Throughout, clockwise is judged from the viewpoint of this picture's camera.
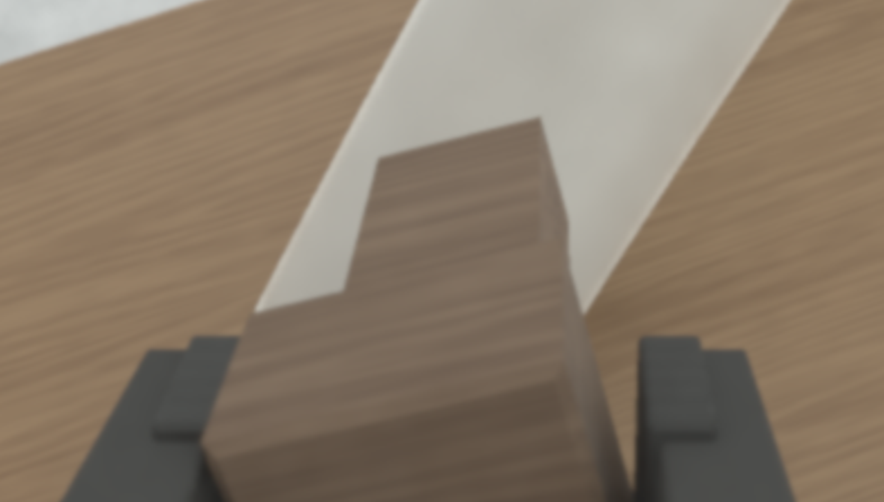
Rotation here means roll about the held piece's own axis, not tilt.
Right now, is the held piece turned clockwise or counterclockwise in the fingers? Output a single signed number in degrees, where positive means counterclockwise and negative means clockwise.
15

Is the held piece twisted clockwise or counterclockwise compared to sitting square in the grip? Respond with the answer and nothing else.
counterclockwise
